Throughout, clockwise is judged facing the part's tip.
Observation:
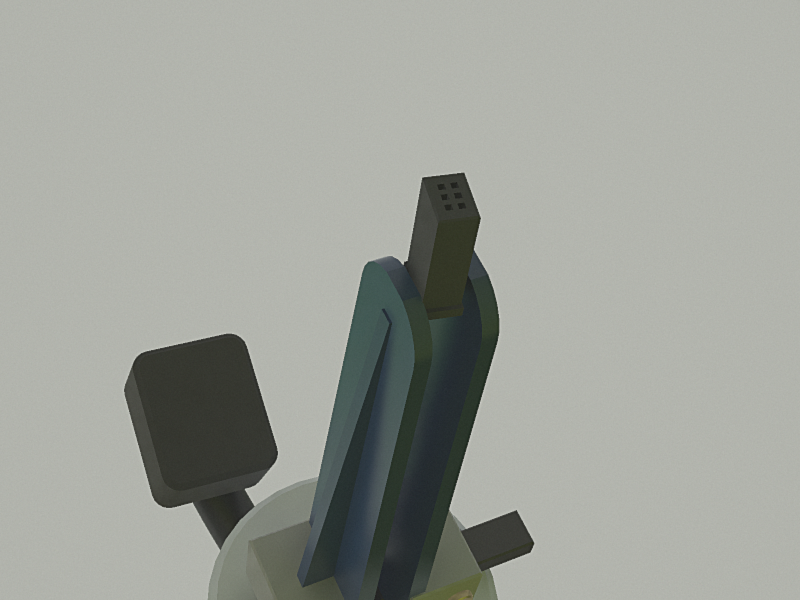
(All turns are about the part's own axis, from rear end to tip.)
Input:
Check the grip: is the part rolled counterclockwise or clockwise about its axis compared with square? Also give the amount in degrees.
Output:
Clockwise, 10.9°

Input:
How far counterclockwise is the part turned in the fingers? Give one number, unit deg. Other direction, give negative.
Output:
-10.9
